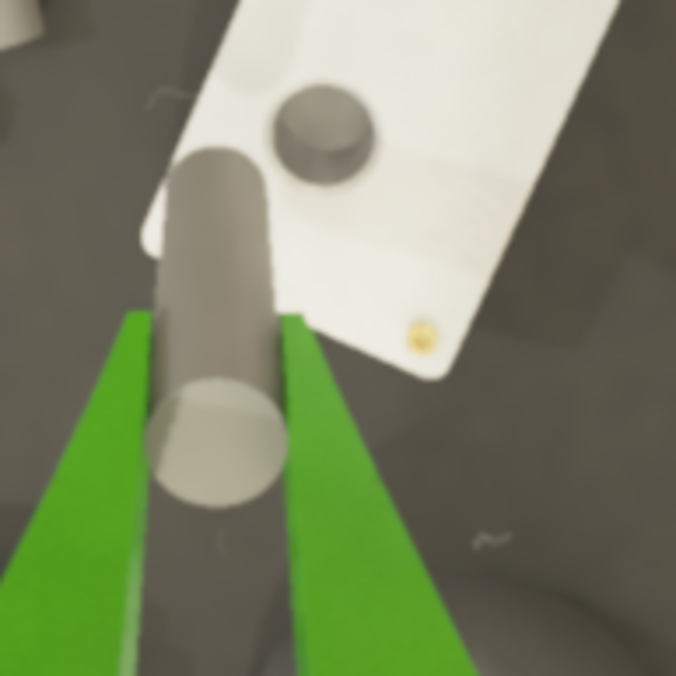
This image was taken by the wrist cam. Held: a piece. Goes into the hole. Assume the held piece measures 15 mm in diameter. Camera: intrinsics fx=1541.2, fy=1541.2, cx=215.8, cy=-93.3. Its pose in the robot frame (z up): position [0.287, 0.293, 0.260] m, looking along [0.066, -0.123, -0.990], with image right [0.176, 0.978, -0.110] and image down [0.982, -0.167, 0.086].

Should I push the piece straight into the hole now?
Not yet. Swing the piece's rear end 6 degrees to the left and 9 degrees toward the top of the picture, pivoting on its tip. Move the piece 14.6 mm to the right and 4.4 mm toward the top of the picture. Then slide it straight in.
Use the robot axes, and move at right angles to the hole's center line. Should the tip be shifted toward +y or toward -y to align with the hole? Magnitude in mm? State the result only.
+y, 15.1 mm
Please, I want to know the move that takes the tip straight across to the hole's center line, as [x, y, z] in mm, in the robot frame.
[-1.8, 15.1, 0.0]
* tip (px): (216, 193)
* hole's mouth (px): (322, 137)
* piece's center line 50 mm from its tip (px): (216, 379)
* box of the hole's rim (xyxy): [270, 85, 375, 189]
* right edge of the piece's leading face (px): (268, 192)
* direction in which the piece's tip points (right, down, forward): [0.00, -0.24, 0.97]
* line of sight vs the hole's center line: 14 degrees
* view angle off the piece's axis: 24 degrees
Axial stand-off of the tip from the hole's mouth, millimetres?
Can't tell exactly when looking along the axis: probably 1 to 26 mm. A look from the side would help.
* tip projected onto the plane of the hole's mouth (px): (228, 163)
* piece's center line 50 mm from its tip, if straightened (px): (167, 313)
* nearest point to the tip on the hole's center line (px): (317, 165)
